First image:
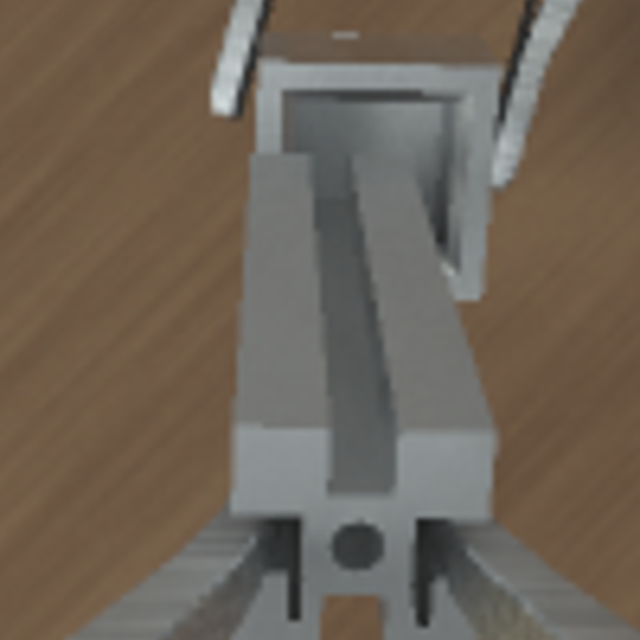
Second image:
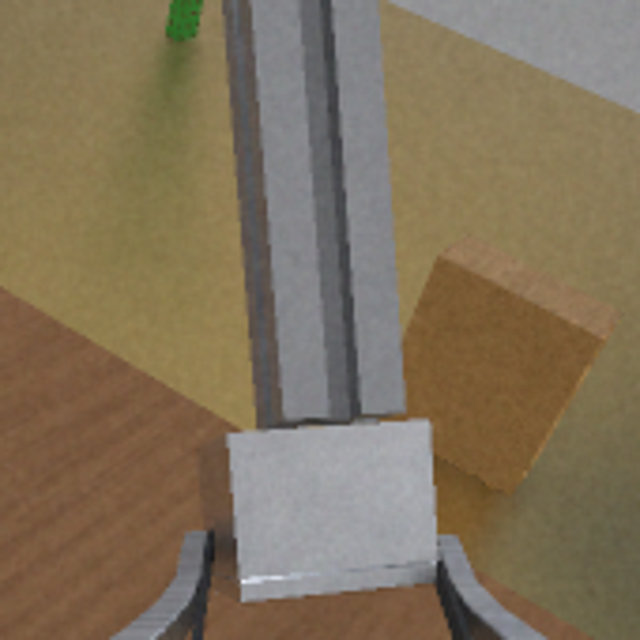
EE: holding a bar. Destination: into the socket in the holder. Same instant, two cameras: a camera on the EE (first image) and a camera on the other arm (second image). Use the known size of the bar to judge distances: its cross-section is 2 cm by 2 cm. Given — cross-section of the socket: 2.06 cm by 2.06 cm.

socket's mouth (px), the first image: (372, 184)
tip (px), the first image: (326, 230)
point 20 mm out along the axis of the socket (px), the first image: (381, 225)
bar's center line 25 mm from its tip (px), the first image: (332, 290)
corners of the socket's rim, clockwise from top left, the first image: (296, 102), (458, 106), (446, 263), (290, 259)
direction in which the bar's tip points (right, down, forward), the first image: [0.04, -0.43, 0.90]
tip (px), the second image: (327, 422)
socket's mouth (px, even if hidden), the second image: (303, 435)
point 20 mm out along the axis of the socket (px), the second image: (294, 308)
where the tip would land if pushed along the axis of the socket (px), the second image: (328, 435)
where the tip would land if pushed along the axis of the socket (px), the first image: (325, 226)
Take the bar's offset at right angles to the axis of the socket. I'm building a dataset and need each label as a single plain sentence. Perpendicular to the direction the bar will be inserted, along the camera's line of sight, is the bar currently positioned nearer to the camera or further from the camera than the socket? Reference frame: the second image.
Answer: It is positioned further from the camera.
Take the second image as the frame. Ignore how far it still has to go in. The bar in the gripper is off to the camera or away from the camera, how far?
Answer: Away from the camera, 7.0 mm.
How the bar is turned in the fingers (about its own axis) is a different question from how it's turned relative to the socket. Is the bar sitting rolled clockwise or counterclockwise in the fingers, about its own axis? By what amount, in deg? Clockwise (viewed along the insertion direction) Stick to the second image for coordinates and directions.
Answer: 0.0°
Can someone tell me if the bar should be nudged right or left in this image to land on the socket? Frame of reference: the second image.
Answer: It should be nudged left.
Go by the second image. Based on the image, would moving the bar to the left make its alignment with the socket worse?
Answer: No
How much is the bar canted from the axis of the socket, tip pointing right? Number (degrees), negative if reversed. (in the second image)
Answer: 0.2
